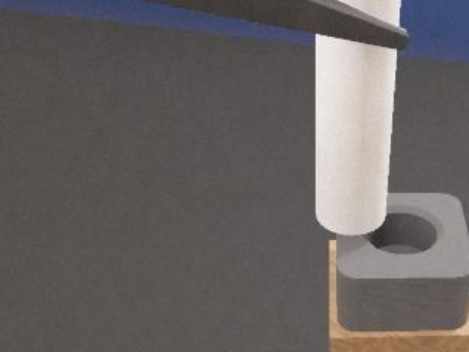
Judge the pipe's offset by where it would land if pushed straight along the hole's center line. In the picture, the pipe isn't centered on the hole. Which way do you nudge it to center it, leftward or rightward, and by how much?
Rightward, 17.0 mm

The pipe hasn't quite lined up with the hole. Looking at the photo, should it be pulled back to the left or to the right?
It should be pulled back to the right.

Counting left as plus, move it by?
-17.0 mm

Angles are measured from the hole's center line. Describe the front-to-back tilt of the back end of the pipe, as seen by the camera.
Leaning toward the camera
